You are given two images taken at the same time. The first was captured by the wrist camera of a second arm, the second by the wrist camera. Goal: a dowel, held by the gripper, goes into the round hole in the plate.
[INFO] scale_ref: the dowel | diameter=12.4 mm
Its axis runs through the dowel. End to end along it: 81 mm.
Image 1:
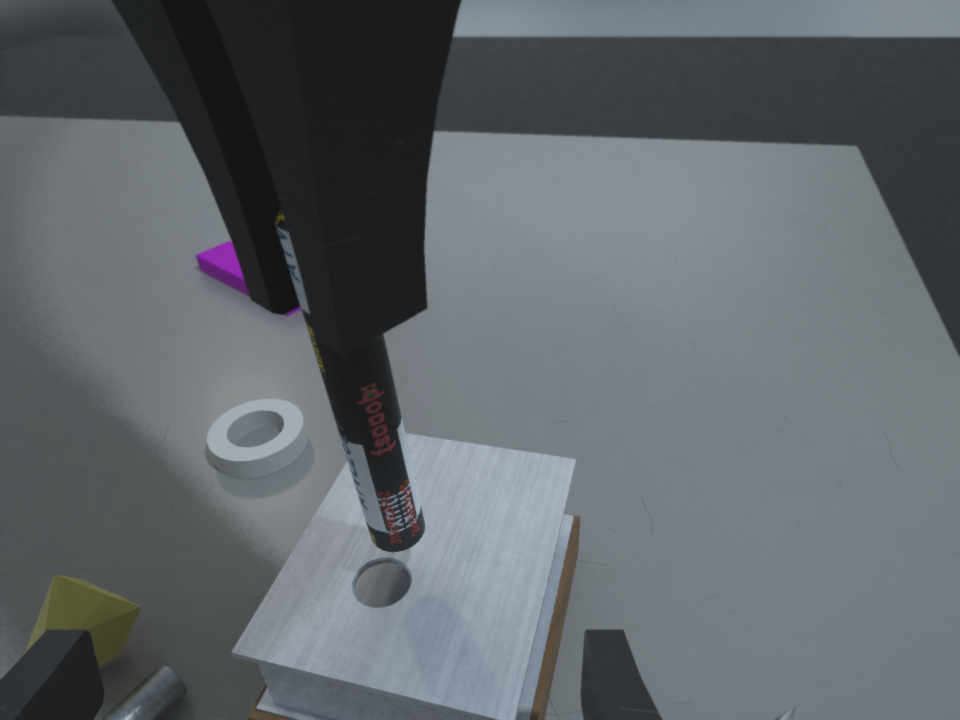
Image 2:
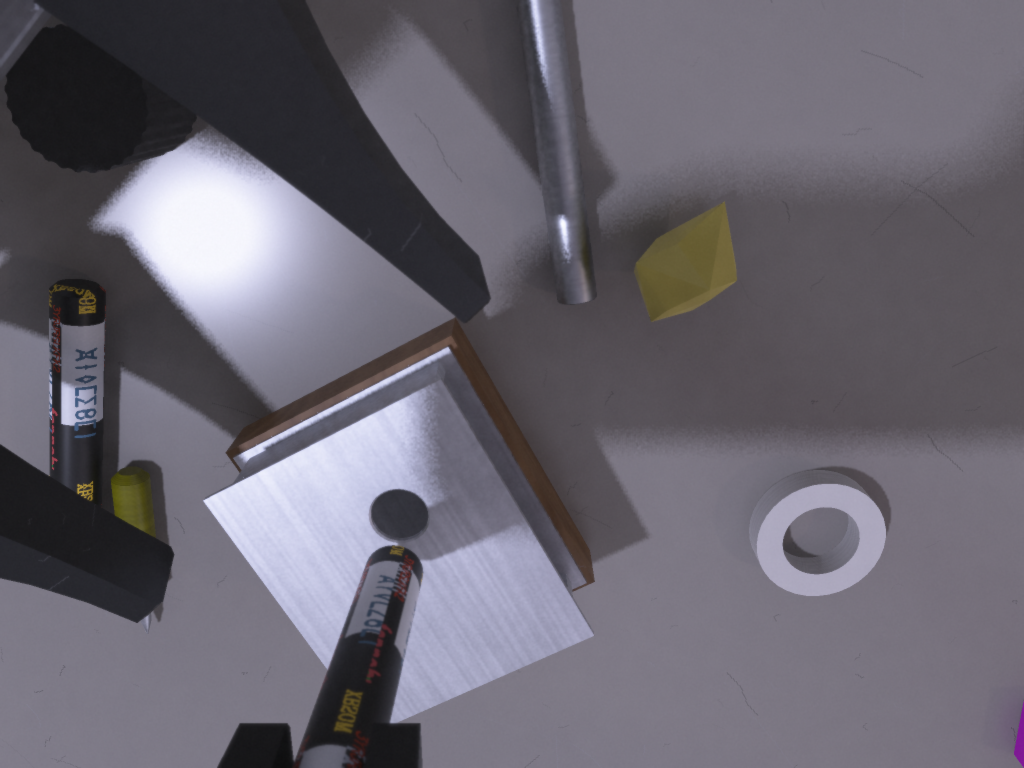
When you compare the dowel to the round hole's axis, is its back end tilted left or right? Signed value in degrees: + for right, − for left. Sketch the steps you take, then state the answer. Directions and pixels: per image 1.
Tip at (398, 532)
50 mm back along its center line: (353, 360)
If it were straight, that would be at (366, 350)
The difference has a component of 14.9 px left
At about 5.58 px/mm, that's 14.9 / 5.58 = 2.7 mm
Its back end leans asin(2.7 / 50) = 3° that way, so its tip points right
=> -3
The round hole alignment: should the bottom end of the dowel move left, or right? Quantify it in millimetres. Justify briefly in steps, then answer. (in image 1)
Tip at (398, 532), round hole at (381, 581)
Gap along the axis ≈ 10.6 mm
Pushed straight in, it lands at (404, 563)
Its miss has a component of 25.2 px right
Scale that way ≈ 4.41 px/mm
Offset = 25.2 / 4.41 = 5.7 mm
=> Left, 5.7 mm
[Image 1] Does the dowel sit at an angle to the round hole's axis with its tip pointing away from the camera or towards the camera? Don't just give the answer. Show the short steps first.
If it were straight, the dowel would be seen about 42° from end-on
It's seen about 39° from end-on
Its back end leans 42 - 39 = 3° towards the camera, so its tip points away from the camera
=> Away
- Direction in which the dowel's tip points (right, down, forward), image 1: [0.09, 0.77, 0.63]
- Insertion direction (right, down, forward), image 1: [0.05, 0.81, 0.58]
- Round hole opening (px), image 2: (399, 516)
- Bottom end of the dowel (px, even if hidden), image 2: (395, 568)
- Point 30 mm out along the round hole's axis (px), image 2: (380, 592)
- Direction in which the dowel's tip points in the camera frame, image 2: [0.01, -0.28, 0.96]
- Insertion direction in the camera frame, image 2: [0.00, -0.35, 0.94]
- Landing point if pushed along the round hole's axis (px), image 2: (401, 542)
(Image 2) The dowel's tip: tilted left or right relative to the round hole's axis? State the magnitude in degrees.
Right, 2°
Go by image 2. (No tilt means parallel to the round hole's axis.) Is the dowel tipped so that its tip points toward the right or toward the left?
Its tip points toward the right.
